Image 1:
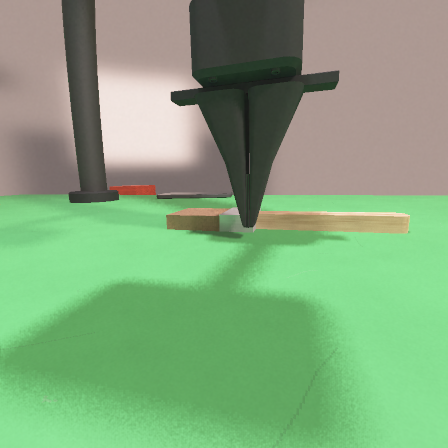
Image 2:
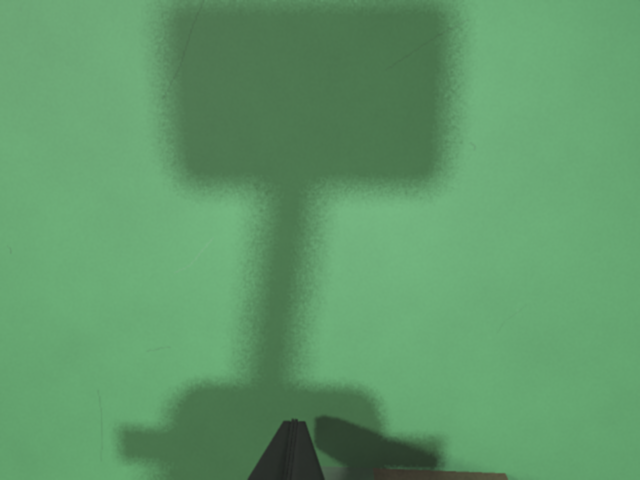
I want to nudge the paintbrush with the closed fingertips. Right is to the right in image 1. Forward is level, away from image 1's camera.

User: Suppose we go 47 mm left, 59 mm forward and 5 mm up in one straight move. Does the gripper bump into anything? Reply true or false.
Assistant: true
